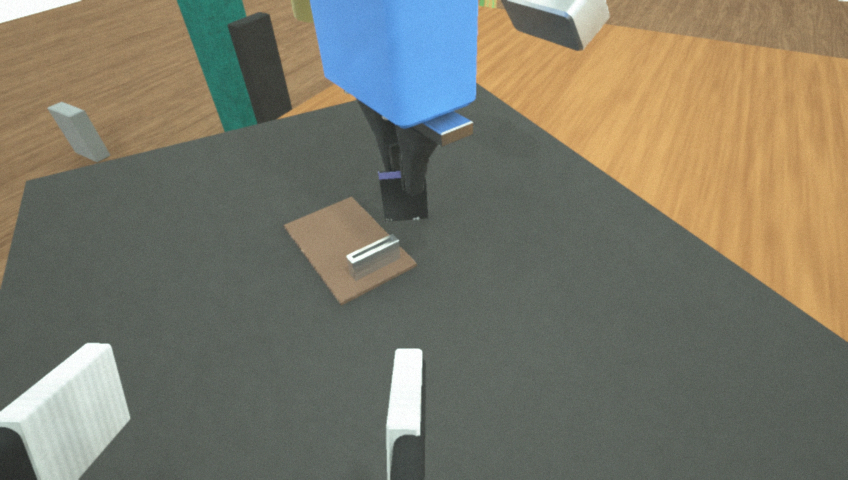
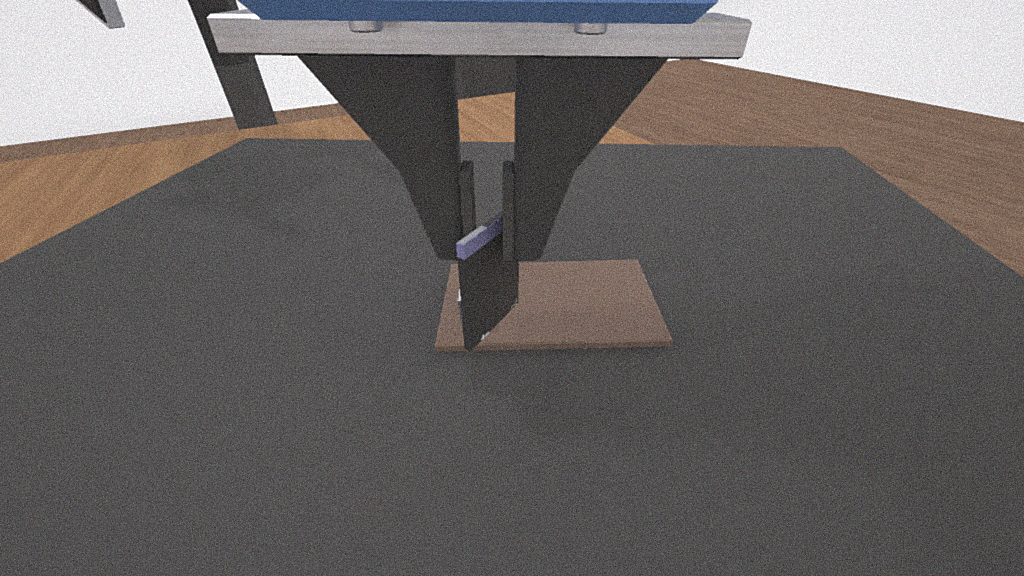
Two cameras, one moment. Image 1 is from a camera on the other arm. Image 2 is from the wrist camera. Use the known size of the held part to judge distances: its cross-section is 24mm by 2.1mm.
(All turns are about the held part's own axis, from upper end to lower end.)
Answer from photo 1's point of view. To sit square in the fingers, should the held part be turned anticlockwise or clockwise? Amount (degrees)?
anticlockwise, 32°
